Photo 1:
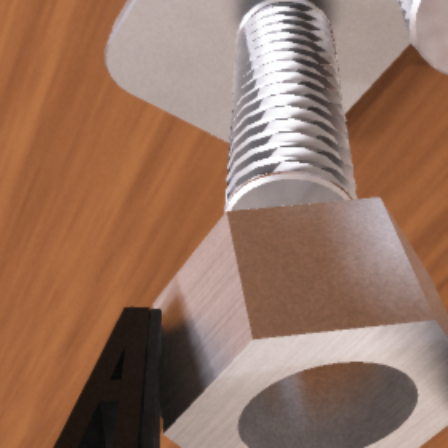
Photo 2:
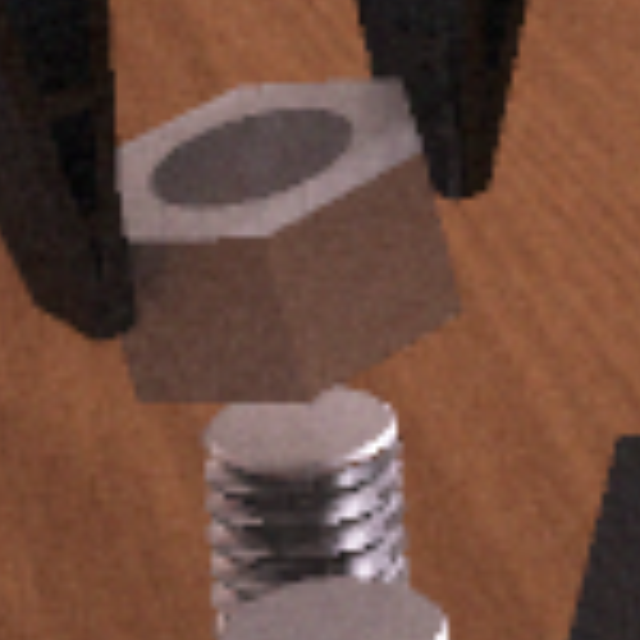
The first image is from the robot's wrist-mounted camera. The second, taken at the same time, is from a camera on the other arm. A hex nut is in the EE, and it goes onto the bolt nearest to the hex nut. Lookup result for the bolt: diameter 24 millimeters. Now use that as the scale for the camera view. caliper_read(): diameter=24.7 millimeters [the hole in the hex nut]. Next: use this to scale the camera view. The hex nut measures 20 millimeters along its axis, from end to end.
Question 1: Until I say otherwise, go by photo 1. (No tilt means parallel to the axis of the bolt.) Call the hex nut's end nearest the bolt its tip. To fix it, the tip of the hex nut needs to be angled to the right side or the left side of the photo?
It needs to be angled to the right side.
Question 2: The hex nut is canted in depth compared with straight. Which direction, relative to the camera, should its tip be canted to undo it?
Away from the camera
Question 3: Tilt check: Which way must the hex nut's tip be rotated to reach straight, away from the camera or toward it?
The tip must be rotated 2° away from the camera.
